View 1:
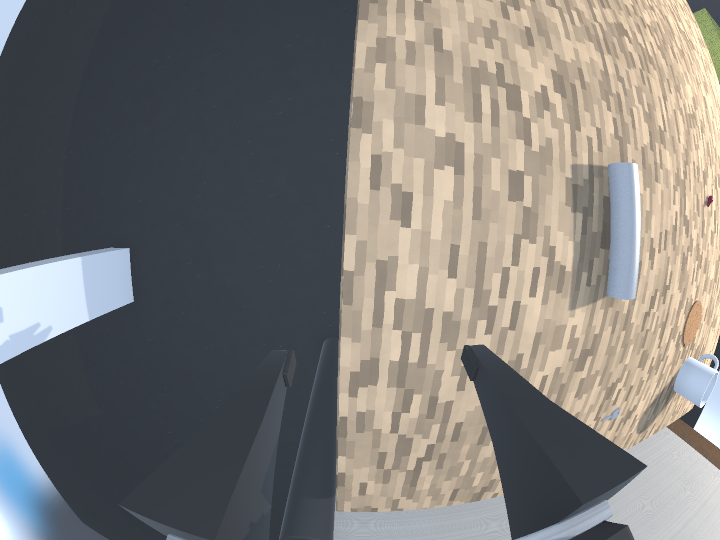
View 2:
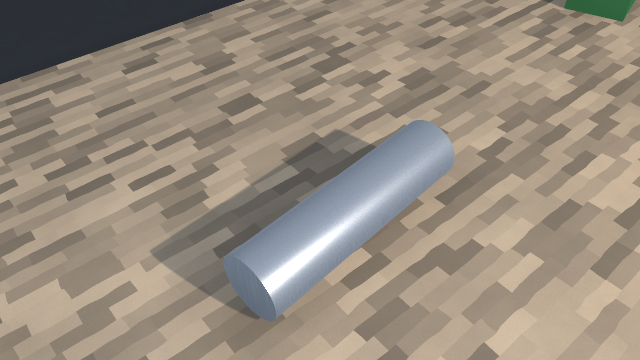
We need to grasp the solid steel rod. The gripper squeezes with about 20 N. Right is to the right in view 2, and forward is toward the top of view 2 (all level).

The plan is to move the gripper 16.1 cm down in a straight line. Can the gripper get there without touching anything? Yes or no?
No
